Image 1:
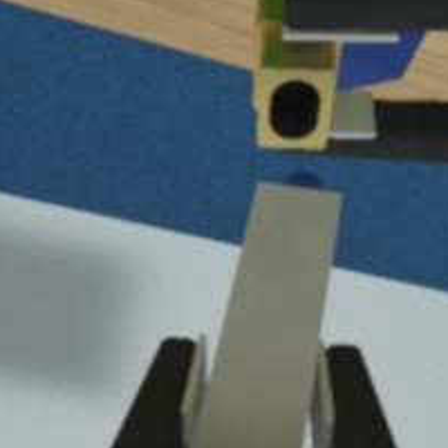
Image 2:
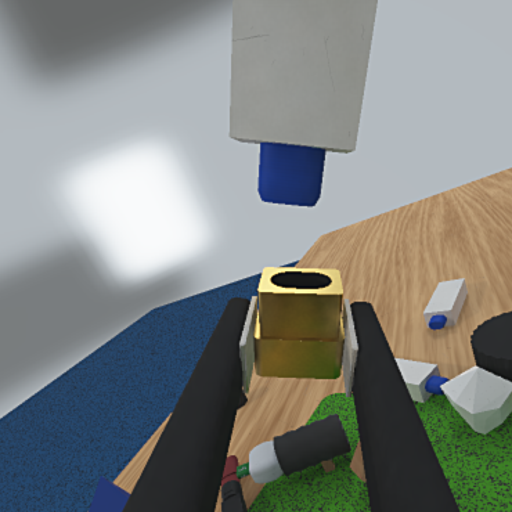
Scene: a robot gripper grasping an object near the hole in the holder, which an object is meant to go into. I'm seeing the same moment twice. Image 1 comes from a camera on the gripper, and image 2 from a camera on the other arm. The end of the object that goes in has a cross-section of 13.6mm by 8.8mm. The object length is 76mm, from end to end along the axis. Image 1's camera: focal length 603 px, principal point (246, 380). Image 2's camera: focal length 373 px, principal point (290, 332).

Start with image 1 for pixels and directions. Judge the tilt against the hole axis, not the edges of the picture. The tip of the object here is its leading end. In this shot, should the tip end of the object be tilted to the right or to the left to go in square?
It should be tilted to the left.
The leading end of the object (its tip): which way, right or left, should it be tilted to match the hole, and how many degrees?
Left, 7°
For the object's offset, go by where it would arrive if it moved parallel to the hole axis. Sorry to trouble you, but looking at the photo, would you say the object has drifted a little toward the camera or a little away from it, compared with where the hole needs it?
away
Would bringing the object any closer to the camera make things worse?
No
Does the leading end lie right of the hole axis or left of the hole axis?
Right
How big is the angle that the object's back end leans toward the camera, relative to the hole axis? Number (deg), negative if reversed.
5
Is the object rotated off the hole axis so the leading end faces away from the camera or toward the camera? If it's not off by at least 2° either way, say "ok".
Away
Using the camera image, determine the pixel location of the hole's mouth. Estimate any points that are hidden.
(294, 111)
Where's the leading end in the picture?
(302, 193)
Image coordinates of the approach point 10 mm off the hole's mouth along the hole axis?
(293, 146)
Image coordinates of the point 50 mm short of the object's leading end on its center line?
(260, 409)
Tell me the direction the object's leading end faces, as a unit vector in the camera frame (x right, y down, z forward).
[0.19, -0.86, 0.47]
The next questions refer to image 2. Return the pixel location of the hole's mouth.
(301, 279)
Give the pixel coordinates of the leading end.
(288, 203)
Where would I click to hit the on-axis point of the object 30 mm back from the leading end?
(303, 33)
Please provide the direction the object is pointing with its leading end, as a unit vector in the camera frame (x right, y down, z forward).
[-0.10, 0.91, 0.41]
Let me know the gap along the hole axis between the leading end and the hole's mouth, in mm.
19.0 mm
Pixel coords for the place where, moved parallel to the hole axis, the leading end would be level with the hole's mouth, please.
(287, 283)
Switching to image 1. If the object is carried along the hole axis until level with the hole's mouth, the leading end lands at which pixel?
(303, 124)
